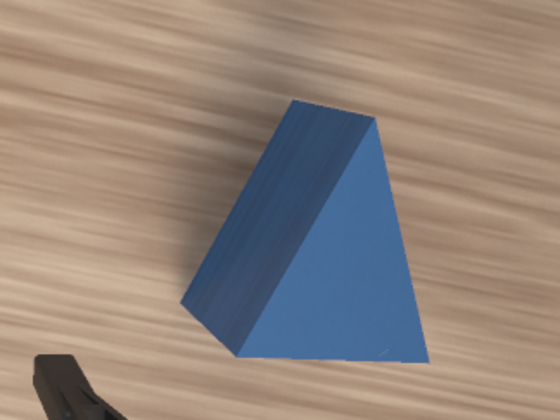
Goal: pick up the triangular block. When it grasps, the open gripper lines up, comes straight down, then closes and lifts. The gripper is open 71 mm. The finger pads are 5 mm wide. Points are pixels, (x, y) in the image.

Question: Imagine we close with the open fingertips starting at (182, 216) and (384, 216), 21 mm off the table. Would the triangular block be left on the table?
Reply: No.
